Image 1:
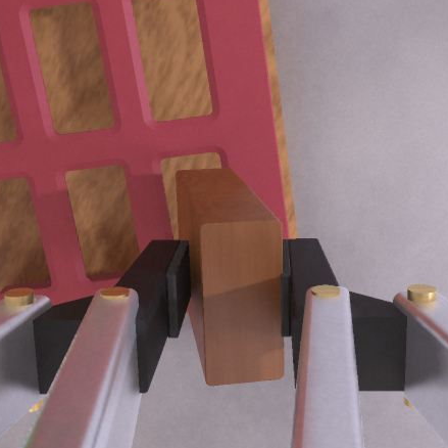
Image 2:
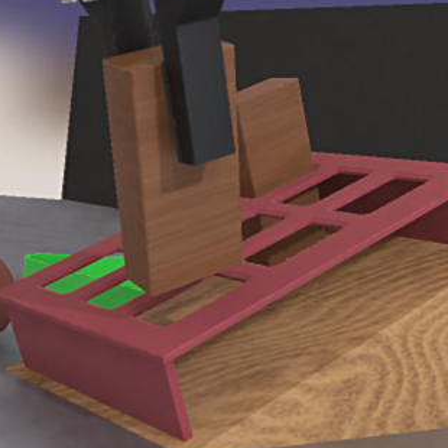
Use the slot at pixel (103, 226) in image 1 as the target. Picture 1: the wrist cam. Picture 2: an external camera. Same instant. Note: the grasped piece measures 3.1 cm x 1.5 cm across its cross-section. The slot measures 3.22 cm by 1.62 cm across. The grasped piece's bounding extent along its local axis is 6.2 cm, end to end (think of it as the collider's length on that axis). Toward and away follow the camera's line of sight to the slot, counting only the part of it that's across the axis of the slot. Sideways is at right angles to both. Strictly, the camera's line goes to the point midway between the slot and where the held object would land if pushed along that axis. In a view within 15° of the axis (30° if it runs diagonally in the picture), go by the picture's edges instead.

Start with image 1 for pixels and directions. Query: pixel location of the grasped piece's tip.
(206, 227)
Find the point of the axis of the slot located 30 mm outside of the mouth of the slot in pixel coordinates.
(79, 265)
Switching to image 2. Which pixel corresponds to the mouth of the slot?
(137, 280)
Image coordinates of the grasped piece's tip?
(184, 270)
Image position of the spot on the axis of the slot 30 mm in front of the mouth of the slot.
(113, 190)
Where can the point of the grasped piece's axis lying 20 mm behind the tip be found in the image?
(179, 205)
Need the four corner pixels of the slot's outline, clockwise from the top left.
(81, 297), (161, 257), (192, 264), (110, 307)
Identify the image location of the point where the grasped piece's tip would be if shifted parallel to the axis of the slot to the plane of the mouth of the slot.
(191, 299)
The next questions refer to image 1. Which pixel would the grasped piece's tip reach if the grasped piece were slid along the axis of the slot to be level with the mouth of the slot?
(208, 217)
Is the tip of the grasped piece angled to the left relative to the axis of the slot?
yes
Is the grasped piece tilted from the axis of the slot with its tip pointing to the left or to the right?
left
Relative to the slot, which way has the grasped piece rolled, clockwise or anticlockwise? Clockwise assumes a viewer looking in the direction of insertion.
clockwise
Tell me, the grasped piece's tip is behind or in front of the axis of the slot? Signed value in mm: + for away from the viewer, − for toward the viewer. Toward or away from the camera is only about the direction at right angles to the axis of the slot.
-13.7
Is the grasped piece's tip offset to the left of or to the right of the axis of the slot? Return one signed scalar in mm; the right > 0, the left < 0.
+25.2
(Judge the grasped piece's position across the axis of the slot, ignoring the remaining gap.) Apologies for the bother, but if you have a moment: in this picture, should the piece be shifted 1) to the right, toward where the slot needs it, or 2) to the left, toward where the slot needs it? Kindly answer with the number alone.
2
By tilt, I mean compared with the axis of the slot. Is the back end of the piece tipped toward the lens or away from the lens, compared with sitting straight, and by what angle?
Toward the lens, 8°
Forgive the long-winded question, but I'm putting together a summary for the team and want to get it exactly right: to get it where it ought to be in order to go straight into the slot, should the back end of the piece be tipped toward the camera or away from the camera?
Away
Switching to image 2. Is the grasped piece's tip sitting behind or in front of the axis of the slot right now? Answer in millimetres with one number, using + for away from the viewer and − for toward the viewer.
-24.9
